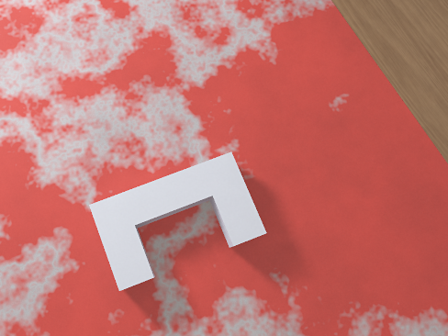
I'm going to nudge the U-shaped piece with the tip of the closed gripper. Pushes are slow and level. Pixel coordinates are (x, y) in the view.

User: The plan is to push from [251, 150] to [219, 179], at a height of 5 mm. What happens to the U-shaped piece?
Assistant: It slides along with almost no turn.
